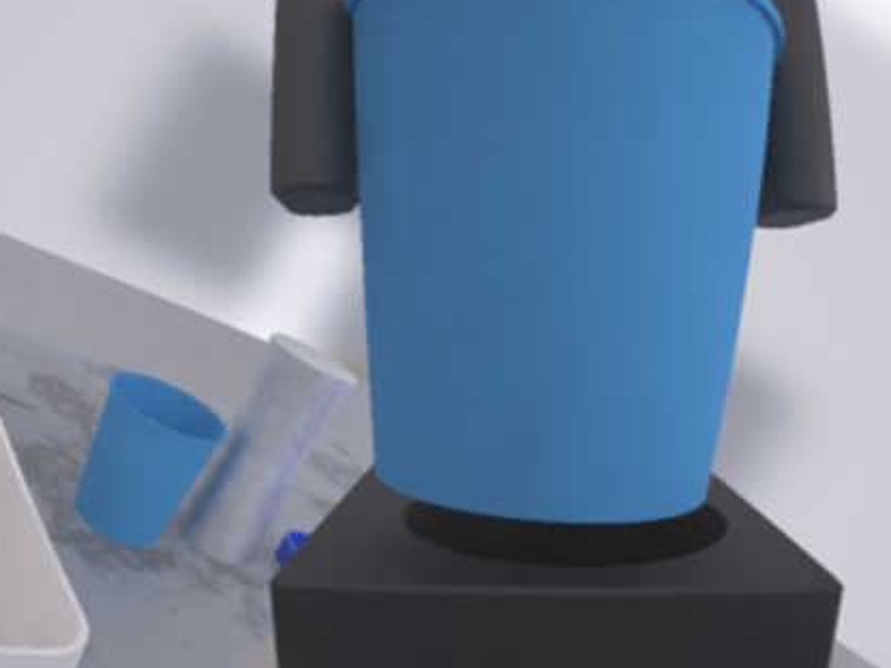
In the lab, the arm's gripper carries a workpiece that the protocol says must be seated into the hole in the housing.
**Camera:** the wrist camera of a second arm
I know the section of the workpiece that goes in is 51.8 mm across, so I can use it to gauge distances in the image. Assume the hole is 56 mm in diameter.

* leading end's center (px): (540, 476)
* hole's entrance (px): (565, 512)
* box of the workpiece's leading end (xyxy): [375, 445, 703, 522]
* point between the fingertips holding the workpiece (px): (566, 204)
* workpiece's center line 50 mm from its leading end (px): (559, 155)
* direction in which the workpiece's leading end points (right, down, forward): [-0.05, 0.98, 0.20]
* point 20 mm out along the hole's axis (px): (568, 396)
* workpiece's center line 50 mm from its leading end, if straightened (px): (540, 154)
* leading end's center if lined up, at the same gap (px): (566, 464)
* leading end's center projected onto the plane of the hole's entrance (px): (539, 527)
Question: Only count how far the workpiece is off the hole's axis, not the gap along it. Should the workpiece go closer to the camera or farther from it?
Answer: Farther
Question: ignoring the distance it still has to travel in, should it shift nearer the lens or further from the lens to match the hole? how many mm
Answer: further from the lens, 9.5 mm
